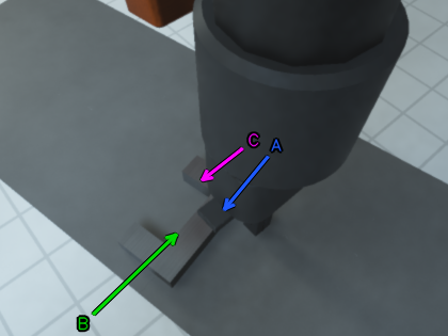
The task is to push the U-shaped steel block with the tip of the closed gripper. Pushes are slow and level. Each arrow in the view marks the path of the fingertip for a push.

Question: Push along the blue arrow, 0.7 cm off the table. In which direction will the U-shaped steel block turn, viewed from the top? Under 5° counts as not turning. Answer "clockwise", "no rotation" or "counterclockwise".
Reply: clockwise
